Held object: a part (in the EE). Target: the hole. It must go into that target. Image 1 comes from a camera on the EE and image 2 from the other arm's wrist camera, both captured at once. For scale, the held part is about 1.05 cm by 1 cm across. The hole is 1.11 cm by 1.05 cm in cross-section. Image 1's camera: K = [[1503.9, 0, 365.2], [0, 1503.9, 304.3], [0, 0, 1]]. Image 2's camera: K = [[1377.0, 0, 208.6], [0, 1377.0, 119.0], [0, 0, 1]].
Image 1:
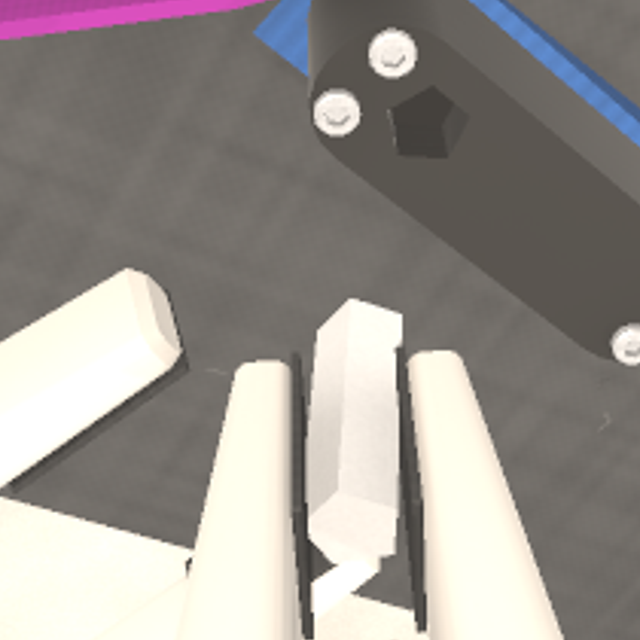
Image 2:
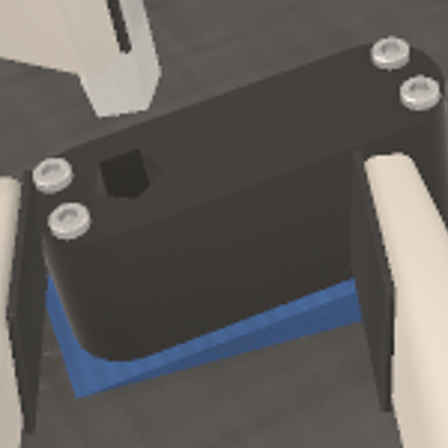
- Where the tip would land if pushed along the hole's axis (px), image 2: (165, 241)

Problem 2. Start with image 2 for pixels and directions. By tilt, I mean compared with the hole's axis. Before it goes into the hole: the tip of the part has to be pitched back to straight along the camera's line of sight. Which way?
Toward the lens

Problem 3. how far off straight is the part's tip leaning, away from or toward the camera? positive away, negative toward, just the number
+6°
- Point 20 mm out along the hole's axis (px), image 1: (440, 198)

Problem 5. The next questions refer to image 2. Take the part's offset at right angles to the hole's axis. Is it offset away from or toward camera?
Toward

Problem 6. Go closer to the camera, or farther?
Farther.
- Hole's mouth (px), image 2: (126, 174)
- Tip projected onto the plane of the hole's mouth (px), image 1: (354, 213)
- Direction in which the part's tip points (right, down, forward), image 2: [0.15, 0.66, 0.74]
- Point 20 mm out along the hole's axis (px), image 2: (97, 76)
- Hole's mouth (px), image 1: (427, 125)
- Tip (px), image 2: (121, 88)
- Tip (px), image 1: (363, 333)
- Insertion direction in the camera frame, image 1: [-0.04, -0.54, 0.84]
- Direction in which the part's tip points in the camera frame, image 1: [0.03, -0.59, 0.80]

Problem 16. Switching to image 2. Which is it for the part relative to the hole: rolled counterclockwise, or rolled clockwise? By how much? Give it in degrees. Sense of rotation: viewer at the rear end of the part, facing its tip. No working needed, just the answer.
Counterclockwise, 21 degrees
